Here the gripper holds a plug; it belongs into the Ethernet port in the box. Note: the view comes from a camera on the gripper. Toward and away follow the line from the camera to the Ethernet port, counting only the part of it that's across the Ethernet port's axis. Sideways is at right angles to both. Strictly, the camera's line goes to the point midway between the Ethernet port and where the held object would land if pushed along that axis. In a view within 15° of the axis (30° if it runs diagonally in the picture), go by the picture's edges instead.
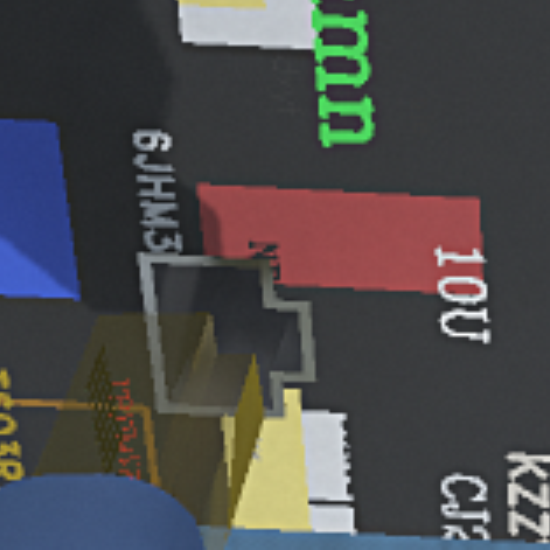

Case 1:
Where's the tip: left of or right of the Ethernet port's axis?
left
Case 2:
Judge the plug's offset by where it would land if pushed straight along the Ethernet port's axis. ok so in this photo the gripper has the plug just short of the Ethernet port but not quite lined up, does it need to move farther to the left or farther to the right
farther to the right
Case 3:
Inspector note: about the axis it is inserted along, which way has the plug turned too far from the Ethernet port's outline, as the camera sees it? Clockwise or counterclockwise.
counterclockwise
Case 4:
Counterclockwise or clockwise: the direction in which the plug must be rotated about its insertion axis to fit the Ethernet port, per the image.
clockwise
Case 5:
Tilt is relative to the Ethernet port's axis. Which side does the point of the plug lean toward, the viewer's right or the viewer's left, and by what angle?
The viewer's left, 3°
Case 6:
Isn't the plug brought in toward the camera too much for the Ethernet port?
Yes
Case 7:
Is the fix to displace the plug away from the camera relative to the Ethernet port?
Yes
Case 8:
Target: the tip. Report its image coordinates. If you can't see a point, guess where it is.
(169, 383)
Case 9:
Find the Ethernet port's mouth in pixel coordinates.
(213, 336)
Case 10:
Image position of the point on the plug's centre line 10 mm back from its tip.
(124, 510)
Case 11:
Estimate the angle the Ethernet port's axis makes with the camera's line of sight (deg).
45 degrees
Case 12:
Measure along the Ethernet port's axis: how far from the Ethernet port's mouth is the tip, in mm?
7.6 mm
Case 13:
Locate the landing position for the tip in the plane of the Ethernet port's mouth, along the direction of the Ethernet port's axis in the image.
(206, 298)
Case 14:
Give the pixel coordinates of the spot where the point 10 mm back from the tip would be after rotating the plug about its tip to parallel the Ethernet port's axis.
(115, 510)
